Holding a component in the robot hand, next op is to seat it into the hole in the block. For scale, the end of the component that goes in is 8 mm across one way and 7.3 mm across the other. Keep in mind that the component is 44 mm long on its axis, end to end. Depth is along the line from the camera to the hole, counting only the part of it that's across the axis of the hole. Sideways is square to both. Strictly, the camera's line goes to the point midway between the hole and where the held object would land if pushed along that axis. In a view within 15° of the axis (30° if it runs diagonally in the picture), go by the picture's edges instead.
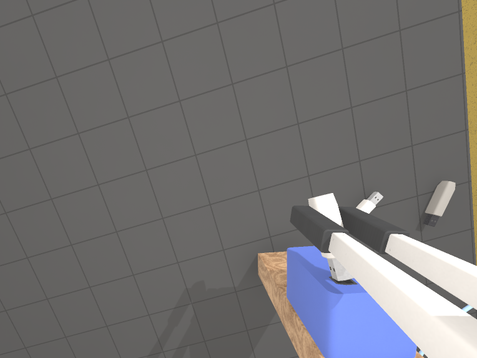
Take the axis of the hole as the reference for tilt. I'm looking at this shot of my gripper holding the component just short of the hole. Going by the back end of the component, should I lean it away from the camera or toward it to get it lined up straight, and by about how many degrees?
Toward the camera, 5.4°
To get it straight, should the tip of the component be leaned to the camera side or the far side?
Lean it 5.4° to the far side.
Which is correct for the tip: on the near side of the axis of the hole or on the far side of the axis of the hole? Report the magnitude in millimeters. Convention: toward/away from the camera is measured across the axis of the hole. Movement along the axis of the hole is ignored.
Near side, 0.8 mm
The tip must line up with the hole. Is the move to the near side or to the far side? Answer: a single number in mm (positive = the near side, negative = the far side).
-0.8
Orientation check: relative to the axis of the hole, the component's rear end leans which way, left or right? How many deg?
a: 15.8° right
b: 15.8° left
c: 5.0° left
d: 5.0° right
b
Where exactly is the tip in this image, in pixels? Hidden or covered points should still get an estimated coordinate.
(342, 278)
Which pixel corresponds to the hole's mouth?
(341, 279)
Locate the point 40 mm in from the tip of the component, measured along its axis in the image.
(321, 202)
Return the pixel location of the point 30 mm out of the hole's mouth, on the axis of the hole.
(345, 223)
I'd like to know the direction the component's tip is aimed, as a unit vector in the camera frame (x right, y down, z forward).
[0.25, 0.97, -0.02]
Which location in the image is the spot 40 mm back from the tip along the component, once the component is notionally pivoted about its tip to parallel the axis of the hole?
(346, 200)
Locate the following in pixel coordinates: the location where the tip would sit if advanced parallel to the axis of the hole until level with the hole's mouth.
(342, 280)
